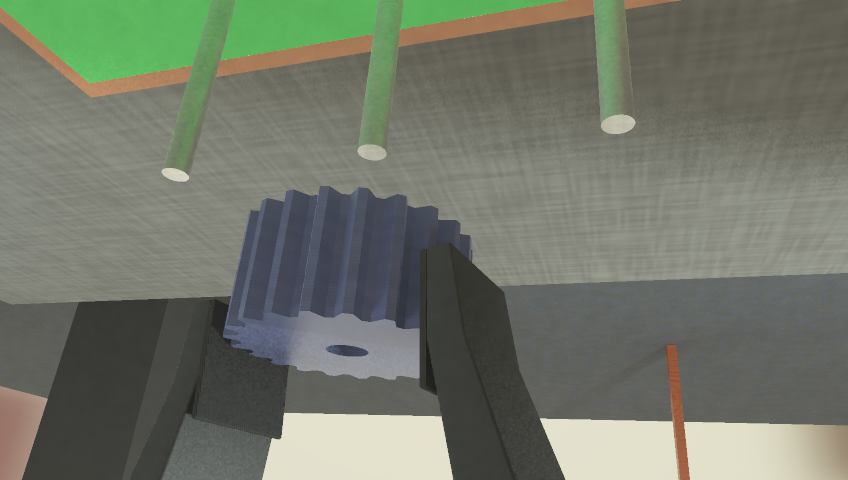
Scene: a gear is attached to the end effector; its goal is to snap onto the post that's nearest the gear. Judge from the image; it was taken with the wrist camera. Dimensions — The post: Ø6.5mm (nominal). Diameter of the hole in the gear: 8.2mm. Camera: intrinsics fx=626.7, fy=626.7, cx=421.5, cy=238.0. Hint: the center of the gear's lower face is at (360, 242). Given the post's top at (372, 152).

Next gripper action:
It's lined up and straight, so push it straight on.

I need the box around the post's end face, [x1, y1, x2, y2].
[357, 144, 386, 160]

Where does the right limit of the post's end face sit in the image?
(386, 154)

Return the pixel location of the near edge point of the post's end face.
(373, 144)

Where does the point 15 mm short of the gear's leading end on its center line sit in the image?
(352, 311)

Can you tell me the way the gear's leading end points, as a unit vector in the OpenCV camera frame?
[0.07, -0.90, 0.43]

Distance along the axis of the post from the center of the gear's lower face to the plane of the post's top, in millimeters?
21.8 mm

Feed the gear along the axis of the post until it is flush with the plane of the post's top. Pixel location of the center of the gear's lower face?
(371, 153)

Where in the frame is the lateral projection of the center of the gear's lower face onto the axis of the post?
(361, 241)
